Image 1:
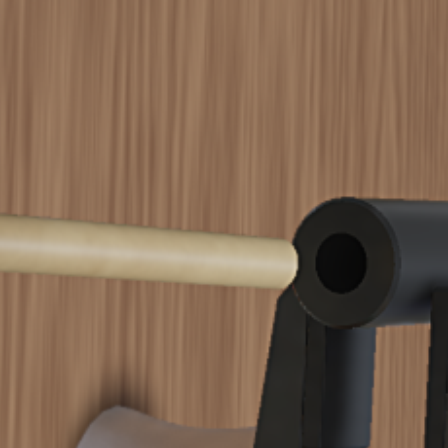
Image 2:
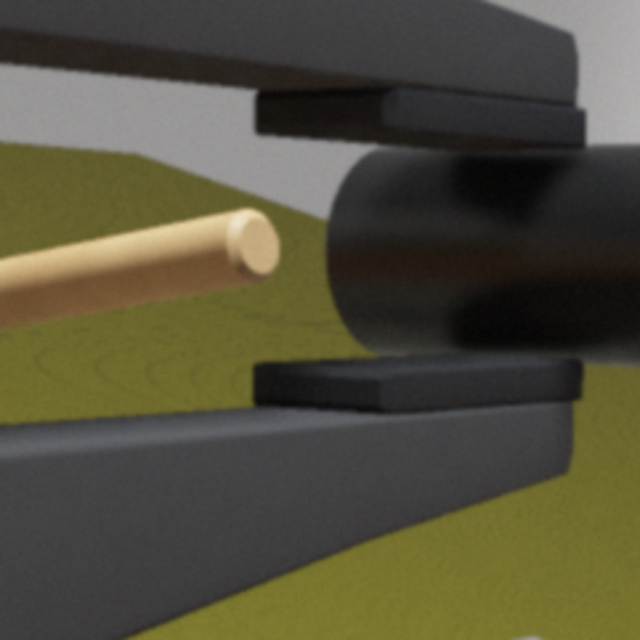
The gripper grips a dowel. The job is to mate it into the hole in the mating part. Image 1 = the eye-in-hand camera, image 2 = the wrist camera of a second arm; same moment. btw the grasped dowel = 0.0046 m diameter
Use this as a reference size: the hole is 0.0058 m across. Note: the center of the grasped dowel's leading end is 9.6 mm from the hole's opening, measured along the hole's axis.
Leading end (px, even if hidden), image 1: (283, 264)
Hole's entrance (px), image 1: (340, 263)
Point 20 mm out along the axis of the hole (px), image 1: (208, 264)
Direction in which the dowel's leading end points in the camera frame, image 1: [0.80, 0.04, 0.60]
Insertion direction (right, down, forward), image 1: [0.70, -0.02, 0.72]
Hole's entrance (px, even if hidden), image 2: (385, 251)
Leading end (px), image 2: (259, 245)
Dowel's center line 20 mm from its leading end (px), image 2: (37, 288)
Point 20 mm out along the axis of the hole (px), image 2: (131, 247)
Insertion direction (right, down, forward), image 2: [0.88, 0.04, -0.47]
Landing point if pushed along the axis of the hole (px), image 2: (385, 247)
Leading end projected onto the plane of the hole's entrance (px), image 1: (343, 263)
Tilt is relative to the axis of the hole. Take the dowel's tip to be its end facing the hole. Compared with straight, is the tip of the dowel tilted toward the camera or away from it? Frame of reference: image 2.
The tip is tilted 3° toward the camera.
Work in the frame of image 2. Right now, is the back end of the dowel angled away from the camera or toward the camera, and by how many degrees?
Away from the camera, 3 degrees
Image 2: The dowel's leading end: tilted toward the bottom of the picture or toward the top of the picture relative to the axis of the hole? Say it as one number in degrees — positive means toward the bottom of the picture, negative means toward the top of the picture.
-9
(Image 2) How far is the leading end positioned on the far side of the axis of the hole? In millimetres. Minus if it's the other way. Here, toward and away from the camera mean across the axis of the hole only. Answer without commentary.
0
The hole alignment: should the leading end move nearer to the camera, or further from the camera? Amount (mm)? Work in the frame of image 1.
0 mm
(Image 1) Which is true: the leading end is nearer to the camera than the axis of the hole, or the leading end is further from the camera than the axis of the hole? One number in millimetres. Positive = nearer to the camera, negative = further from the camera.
0
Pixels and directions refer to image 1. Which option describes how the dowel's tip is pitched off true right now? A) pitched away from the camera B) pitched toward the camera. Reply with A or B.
B
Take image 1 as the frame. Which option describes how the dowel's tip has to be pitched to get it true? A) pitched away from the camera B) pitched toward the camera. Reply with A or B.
A
